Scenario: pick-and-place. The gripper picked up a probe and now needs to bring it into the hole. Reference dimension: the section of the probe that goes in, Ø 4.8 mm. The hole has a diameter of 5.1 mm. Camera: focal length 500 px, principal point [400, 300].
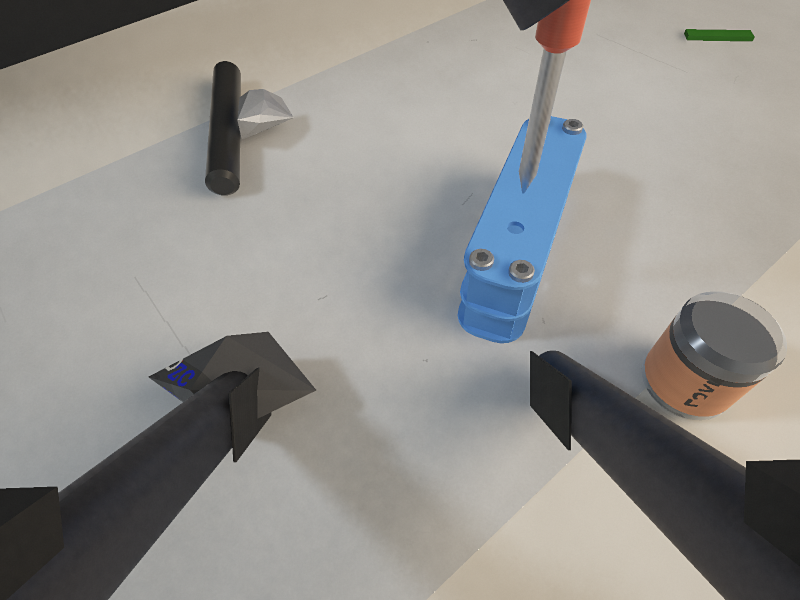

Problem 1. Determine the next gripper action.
It's lined up and straight, so slide it straight in.
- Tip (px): [523, 192]
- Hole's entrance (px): [515, 227]
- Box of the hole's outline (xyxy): [506, 221, 524, 234]
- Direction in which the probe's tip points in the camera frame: [0.03, 0.59, 0.81]
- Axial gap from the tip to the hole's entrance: 13.4 mm
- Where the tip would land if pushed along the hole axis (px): [515, 227]
